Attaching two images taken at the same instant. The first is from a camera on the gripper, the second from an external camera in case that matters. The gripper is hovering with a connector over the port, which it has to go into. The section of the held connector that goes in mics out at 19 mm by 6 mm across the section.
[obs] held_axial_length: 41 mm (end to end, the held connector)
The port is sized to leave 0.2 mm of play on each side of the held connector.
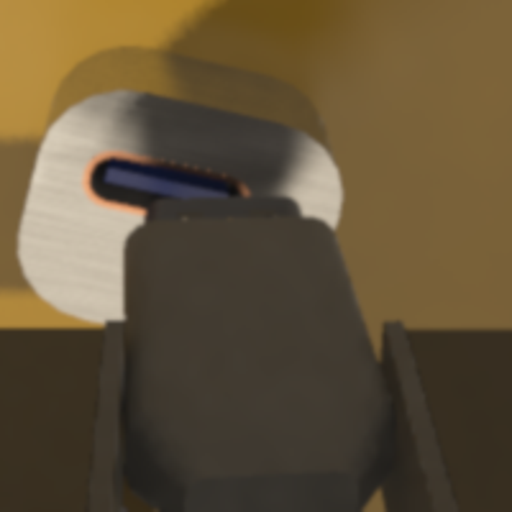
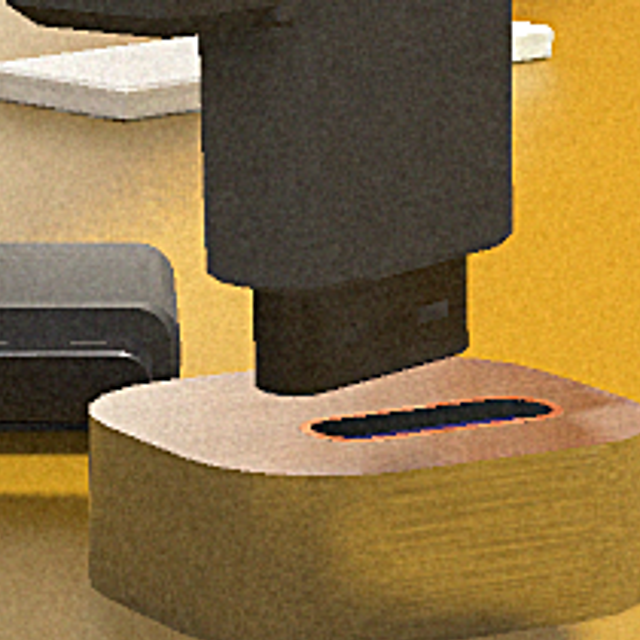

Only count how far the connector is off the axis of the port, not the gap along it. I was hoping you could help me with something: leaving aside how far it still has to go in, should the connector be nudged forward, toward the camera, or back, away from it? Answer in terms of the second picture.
back
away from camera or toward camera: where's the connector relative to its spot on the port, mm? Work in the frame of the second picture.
toward camera, 4 mm
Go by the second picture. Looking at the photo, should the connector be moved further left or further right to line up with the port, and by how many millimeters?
Further right, 5 mm
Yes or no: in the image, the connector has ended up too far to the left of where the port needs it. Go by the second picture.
Yes
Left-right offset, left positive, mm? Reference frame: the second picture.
5 mm
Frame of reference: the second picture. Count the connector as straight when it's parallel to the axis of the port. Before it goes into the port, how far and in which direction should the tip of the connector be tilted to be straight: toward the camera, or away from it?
2° toward the camera
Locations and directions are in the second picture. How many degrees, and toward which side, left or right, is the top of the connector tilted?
2 degrees, left
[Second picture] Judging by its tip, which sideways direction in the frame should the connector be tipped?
Left
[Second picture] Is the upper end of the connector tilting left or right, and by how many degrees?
Left, 2 degrees
